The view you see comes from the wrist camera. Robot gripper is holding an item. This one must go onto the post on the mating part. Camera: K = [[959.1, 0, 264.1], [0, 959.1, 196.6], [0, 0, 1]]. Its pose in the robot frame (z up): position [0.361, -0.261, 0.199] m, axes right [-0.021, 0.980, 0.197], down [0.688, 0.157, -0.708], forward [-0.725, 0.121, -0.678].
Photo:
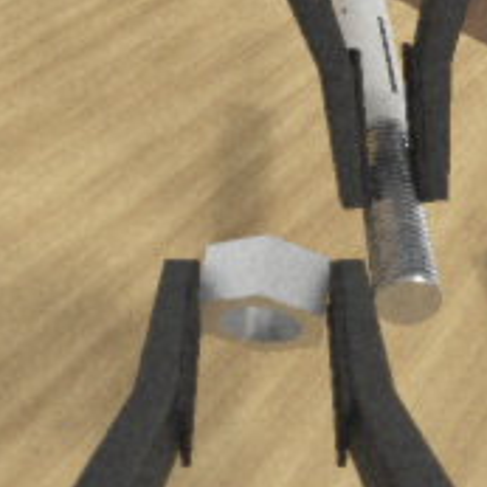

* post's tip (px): (408, 303)
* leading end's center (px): (269, 266)
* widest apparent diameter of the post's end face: 68 px
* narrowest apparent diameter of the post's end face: 48 px
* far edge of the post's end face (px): (408, 326)
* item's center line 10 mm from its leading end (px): (261, 324)
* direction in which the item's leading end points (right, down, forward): [0.13, -0.85, 0.52]
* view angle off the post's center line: 45°
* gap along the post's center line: 3.9 mm
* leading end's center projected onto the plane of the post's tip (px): (269, 250)
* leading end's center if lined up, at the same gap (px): (411, 319)
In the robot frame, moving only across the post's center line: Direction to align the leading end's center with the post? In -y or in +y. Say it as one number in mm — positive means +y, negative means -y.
25.5
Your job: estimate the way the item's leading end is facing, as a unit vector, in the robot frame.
[-0.96, 0.05, 0.28]
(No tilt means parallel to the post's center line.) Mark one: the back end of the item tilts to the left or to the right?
left
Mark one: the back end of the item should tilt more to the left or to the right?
right
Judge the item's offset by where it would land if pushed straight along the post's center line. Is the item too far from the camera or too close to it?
Too close to the camera, by 14.4 mm.
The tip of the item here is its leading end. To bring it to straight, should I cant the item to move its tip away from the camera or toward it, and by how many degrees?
Tip away from the camera, 20°
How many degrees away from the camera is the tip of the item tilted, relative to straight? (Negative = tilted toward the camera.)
-20°
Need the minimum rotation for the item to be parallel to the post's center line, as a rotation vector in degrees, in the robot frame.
[0, -22, 3]
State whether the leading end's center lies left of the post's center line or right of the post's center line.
left
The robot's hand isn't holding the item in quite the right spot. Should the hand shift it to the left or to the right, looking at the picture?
It should shift it to the right.
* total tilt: 22°
